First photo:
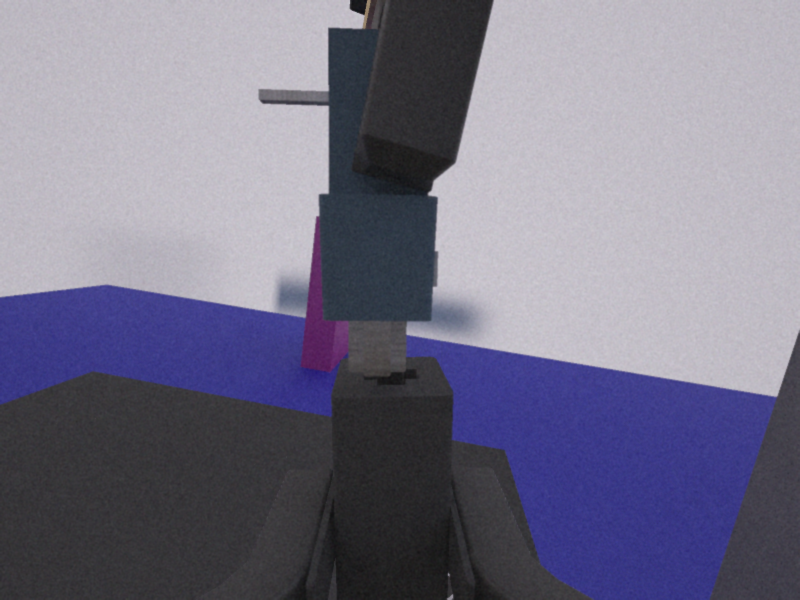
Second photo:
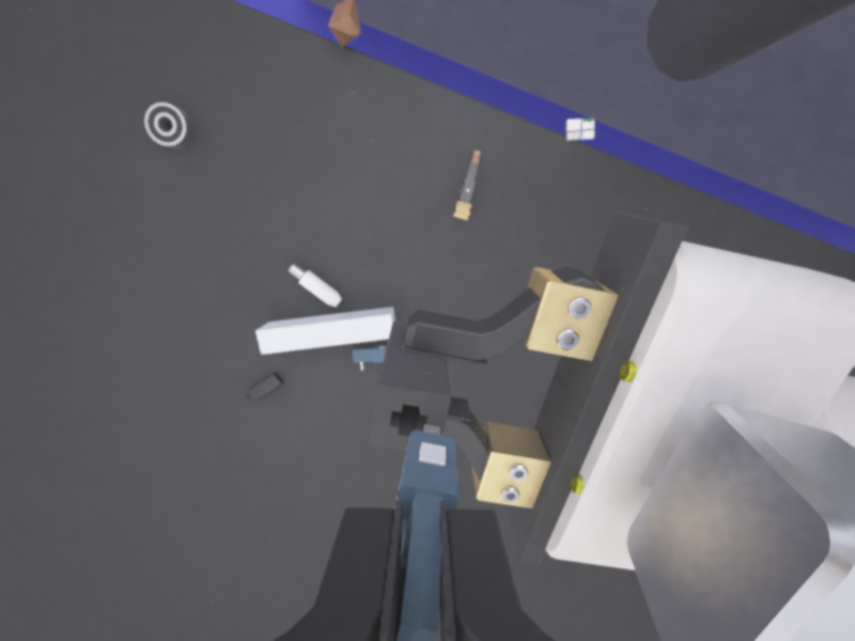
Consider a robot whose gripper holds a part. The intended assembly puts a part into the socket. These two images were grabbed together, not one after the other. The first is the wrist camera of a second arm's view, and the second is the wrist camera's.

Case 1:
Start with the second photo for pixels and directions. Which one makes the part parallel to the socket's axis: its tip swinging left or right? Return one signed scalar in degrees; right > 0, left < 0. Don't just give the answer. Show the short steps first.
Tip at [429, 439]
30 mm back along its center line: [417, 575]
If it were straight, that would be at [430, 580]
The difference has a component of 13.0 px left
At about 7.25 px/mm, that's 13.0 / 7.25 = 1.8 mm
Its back end leans asin(1.8 / 30) = 3° that way, so its tip points right
Answer: -3
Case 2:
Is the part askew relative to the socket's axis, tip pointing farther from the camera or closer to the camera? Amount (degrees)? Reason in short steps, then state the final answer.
If it were straight, the part would be seen about 38° from end-on
It's seen about 37° from end-on
Its back end leans 38 - 37 = 1° closer to the camera, so its tip points farther from the camera
Answer: 1° farther
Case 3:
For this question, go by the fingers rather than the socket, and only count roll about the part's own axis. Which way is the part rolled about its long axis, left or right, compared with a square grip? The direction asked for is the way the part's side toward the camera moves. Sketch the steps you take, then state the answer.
Across its tip, its midline runs from [412, 435] to [446, 442]
Square in the fingers, that would run from [412, 438] to [446, 439]
So it's rolled about 10° right
Answer: Right
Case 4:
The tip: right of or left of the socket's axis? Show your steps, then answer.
Tip at [429, 439], socket at [409, 421]
Gap along the axis ≈ 2.6 mm
Pushed straight in, it lands at [429, 431]
Its miss has a component of 20.2 px right
Scale that way ≈ 4.64 px/mm
Offset = 20.2 / 4.64 = 4.4 mm
Answer: Right
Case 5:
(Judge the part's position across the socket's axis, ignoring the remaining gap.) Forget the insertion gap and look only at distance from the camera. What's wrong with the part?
Too far from the camera.
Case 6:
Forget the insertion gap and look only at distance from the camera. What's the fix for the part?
Move it toward the camera.
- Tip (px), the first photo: [377, 368]
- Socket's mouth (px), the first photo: [390, 374]
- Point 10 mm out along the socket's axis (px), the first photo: [390, 306]
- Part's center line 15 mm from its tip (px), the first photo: [378, 252]
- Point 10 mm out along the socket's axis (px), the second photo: [406, 453]
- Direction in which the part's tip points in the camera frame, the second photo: [0.06, -0.34, 0.94]
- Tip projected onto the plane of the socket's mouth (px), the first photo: [377, 387]
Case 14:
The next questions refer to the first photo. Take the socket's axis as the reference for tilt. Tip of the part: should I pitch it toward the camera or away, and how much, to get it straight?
Away, 4°
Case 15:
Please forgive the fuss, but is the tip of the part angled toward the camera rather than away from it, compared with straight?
Yes
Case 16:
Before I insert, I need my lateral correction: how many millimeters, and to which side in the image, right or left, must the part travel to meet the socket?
1.8 mm, right
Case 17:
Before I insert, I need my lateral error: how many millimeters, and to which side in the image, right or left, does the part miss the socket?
1.8 mm, left
